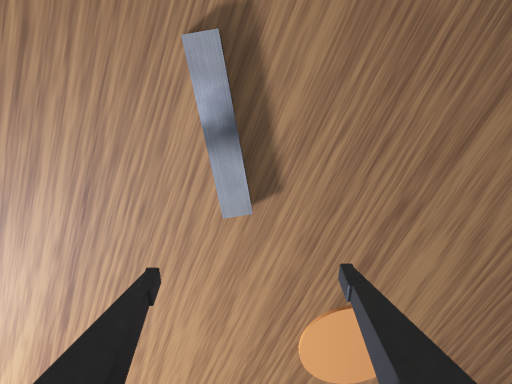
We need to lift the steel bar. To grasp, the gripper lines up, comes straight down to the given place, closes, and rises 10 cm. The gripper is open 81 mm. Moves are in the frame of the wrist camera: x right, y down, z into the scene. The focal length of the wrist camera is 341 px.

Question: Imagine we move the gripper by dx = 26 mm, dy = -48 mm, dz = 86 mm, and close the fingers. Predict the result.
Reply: A finger hits the steel bar on the way in.

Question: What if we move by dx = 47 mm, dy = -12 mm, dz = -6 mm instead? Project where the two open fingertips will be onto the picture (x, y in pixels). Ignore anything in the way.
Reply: (265, 251) and (448, 247)

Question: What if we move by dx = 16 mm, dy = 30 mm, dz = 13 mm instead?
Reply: (199, 330) and (363, 326)

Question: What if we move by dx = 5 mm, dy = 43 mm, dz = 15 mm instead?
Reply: (179, 353) and (342, 349)

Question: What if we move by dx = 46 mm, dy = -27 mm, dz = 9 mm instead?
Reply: (262, 213) and (429, 210)

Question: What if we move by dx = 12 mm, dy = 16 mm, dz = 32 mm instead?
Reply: (198, 290) and (346, 287)

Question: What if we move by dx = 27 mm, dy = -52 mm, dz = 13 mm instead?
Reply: (222, 162) and (386, 159)
